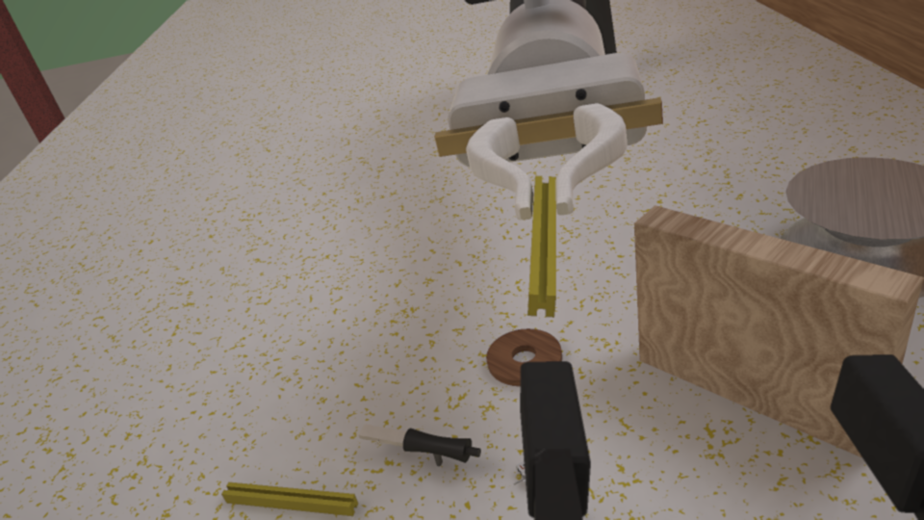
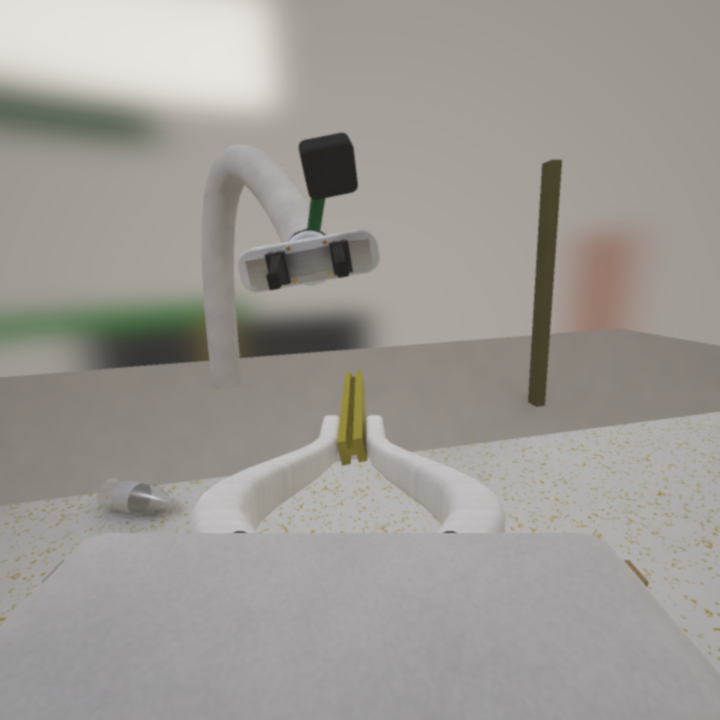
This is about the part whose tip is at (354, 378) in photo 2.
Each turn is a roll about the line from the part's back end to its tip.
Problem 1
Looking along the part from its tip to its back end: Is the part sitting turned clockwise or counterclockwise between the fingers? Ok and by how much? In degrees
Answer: 12 degrees clockwise

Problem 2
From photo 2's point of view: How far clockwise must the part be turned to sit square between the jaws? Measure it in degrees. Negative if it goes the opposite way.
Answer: 12
